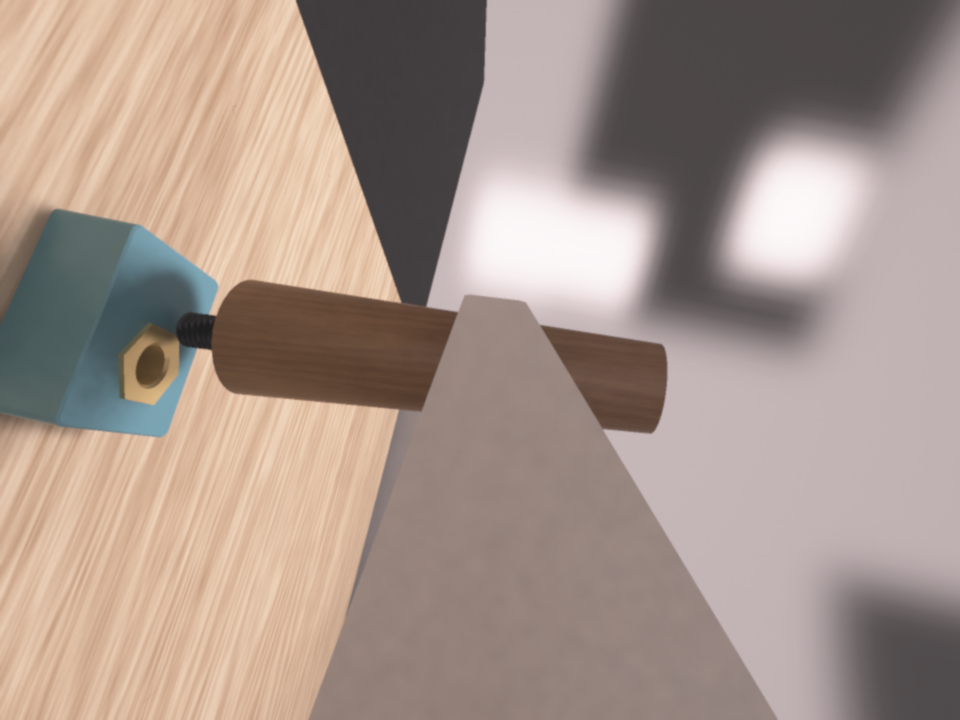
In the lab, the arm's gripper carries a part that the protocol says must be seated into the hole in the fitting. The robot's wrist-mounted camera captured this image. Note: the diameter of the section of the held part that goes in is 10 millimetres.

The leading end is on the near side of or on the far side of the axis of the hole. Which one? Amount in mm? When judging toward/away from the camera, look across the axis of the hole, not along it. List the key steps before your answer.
Leading end at (187, 329), hole at (153, 365)
Gap along the axis ≈ 1.8 mm
Pushed straight in, it lands at (181, 328)
Its miss has a component of 16.6 px to the far side
Scale that way ≈ 2.4 px/mm
Offset = 16.6 / 2.4 = 6.9 mm
So: far side, 6.9 mm
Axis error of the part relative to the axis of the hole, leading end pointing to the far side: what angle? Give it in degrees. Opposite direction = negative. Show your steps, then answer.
If it were straight, the part would be seen about 58° from end-on
It's seen about 53° from end-on
Its tail end leans 58 - 53 = 5° to the near side, so its leading end points to the far side
So: +5
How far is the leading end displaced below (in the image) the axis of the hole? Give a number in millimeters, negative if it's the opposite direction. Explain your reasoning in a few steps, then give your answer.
Leading end at (187, 329), hole at (153, 365)
Gap along the axis ≈ 1.8 mm
Pushed straight in, it lands at (181, 328)
Its miss has a component of 42.4 px toward the top of the picture
Scale that way ≈ 3.73 px/mm
Offset = 42.4 / 3.73 = 11.4 mm
So: -11.4
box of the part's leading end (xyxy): [175, 312, 199, 346]
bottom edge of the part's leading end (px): (184, 346)
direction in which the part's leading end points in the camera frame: [-0.99, -0.12, 0.11]
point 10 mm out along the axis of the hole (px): (189, 373)
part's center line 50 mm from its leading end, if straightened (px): (361, 366)
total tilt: 6 degrees
